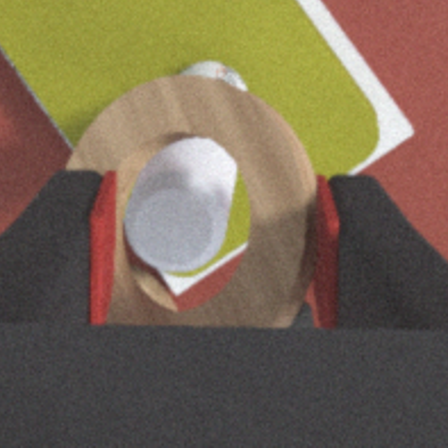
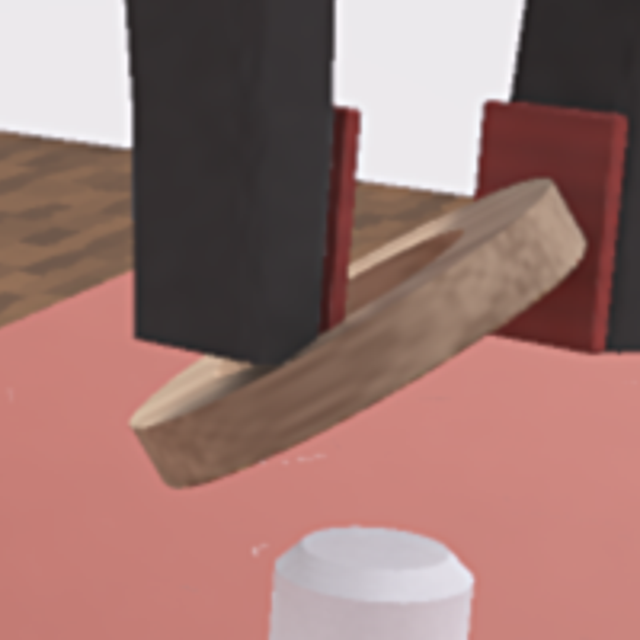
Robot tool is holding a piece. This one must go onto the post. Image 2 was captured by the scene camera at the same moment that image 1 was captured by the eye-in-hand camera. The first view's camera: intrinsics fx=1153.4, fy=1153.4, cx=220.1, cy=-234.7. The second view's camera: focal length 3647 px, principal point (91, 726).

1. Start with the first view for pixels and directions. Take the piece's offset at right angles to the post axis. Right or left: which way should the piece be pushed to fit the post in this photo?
It should be pushed to the left.
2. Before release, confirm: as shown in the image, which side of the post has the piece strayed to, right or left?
Right
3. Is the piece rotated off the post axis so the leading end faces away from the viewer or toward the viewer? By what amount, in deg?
21.6° away
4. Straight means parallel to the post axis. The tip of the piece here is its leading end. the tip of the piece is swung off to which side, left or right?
right
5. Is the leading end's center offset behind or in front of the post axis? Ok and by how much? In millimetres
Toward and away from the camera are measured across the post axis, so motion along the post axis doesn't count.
7 mm in front
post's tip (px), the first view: (173, 227)
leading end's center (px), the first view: (193, 222)
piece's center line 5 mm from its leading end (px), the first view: (175, 219)
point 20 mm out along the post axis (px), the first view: (153, 299)
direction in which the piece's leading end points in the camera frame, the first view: [0.43, 0.40, 0.81]
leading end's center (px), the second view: (374, 365)
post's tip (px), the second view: (375, 548)
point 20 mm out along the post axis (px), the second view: (400, 275)
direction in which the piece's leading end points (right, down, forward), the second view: [0.51, 0.84, 0.18]
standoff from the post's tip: 12 mm
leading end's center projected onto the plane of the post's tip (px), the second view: (360, 520)
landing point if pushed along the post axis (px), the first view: (202, 185)
